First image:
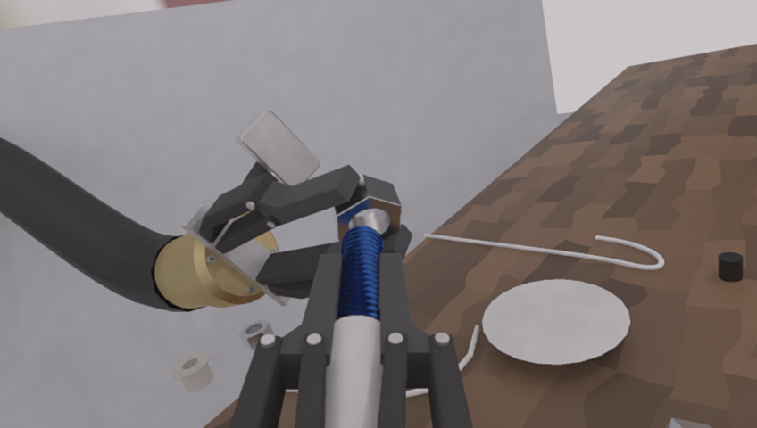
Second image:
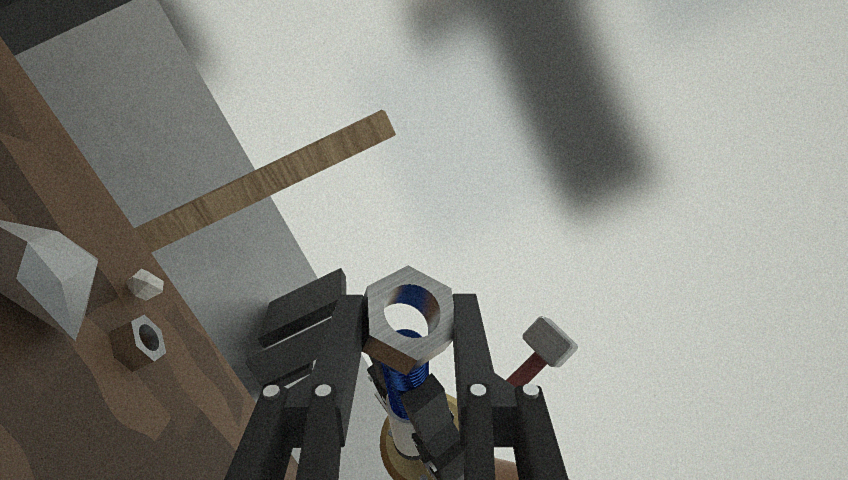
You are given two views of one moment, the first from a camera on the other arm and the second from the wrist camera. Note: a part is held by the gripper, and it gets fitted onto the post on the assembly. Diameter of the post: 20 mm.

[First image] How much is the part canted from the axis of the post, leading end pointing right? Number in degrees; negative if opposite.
14
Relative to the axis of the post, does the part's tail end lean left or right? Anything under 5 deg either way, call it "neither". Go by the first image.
Left
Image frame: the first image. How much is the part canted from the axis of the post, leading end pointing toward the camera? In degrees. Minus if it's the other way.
-9
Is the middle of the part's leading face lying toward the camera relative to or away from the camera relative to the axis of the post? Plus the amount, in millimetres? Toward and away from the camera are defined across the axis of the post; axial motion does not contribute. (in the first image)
2 mm toward
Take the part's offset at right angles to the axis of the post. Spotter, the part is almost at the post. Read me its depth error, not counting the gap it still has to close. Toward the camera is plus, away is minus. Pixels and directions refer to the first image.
+2 mm
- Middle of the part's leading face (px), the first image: (369, 224)
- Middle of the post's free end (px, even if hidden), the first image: (362, 241)
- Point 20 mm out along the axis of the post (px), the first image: (363, 217)
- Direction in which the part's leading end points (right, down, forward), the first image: [0.23, 0.68, -0.70]
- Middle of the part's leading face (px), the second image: (402, 328)
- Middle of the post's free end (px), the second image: (403, 349)
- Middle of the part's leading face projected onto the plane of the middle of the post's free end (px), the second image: (403, 340)
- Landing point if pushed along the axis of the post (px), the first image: (369, 237)
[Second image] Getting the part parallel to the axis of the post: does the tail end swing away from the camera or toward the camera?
Away
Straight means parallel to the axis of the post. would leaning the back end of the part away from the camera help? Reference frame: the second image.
yes
